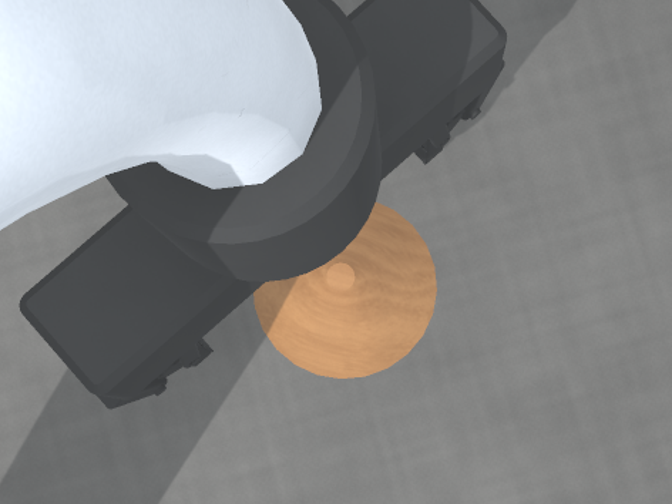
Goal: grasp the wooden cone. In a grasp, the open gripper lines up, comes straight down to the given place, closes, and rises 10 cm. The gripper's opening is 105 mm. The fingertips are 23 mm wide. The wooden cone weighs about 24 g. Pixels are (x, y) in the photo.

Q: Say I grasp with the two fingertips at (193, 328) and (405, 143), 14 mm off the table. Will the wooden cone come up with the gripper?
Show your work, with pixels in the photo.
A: Way in: clear.
The fingers overlap it by 6 mm from their tips.
They meet a corner or a slope.
That's too steep for friction to hold.
Answer: No.
